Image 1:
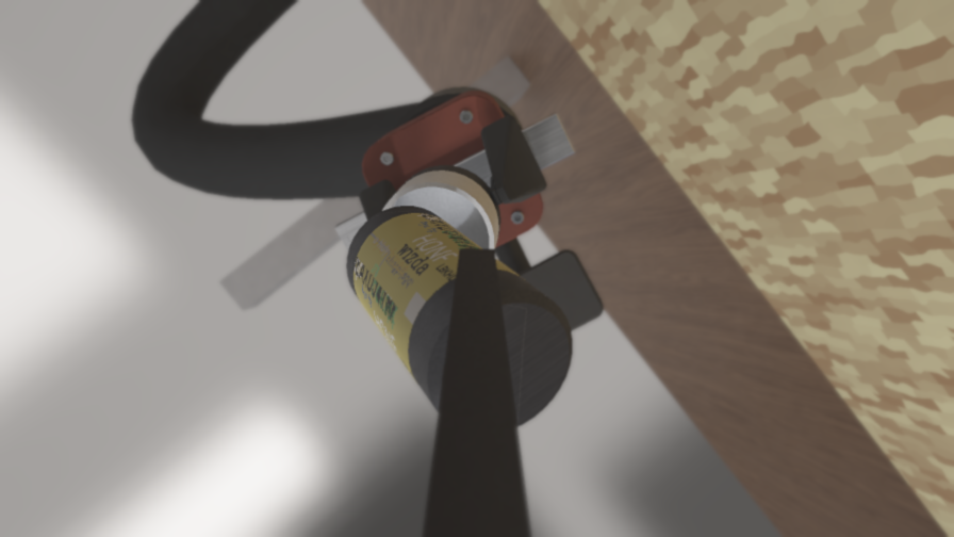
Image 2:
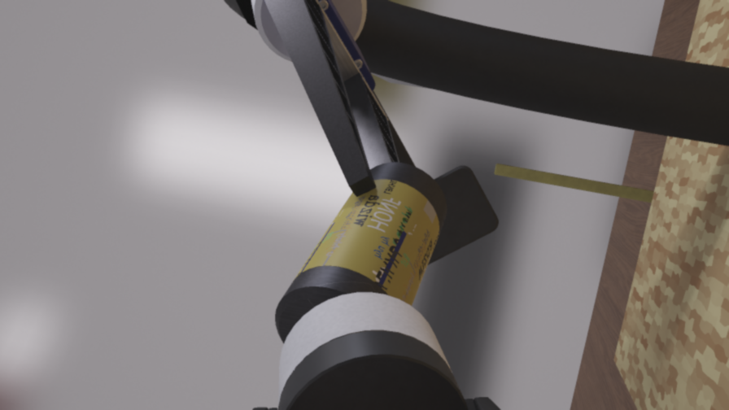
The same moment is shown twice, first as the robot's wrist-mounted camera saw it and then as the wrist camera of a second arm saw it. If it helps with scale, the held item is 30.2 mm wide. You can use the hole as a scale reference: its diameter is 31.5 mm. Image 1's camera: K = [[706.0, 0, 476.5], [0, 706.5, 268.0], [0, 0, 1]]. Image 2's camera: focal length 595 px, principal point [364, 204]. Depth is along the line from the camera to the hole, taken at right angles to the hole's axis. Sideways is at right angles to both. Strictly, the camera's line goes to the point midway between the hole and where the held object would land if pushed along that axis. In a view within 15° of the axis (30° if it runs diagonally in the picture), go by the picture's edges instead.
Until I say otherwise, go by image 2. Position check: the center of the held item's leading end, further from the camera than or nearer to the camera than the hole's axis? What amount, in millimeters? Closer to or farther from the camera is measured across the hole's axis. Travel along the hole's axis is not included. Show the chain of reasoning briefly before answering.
Image 2: leading end at [329, 341], hole at [360, 365]
Image 1: leading end at [400, 258], hole at [434, 241]
Let g be the gap along the axis, d the offset away from image 2's camera, and s the offset to the right in image 2
s ≈ -6.1 mm
In image 2 it looks 6.9 mm out along the axis: 0.55 g - 0.84 d - 0.04 s = 6.9
In image 1 it looks -5.6 mm across the axis (right is positive): -0.78 d + 0.63 s = -5.6
Solving: g = 15.5 mm, d = 2.3 mm
Final answer: 2.3 mm further
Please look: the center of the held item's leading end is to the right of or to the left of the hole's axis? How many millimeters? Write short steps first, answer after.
Leading end at [329, 341], hole at [360, 365]
Gap along the axis ≈ 15.7 mm
Pushed straight in, it lands at [333, 379]
Its miss has a component of 28.6 px to the left
Scale that way ≈ 4.71 px/mm
Offset = 28.6 / 4.71 = 6.1 mm
Final answer: 6.1 mm left
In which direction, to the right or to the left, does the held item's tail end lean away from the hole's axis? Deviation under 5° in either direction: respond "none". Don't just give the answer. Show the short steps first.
Leading end at [329, 341]
50 mm back along its center line: [388, 227]
If it were straight, that would be at [318, 260]
The difference has a component of 72.9 px to the right
At about 3.21 px/mm, that's 72.9 / 3.21 = 22.7 mm
Its tail end leans asin(22.7 / 50) = 27° that way, so its leading end points to the left
Final answer: right
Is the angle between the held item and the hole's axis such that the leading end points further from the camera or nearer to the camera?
further
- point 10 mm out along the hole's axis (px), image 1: [428, 252]
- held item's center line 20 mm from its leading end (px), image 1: [425, 284]
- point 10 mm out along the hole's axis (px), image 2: [355, 341]
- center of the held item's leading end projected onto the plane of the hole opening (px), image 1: [412, 241]
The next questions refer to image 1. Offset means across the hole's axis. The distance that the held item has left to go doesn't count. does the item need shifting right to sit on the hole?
yes
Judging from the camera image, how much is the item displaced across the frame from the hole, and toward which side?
5.4 mm toward the left
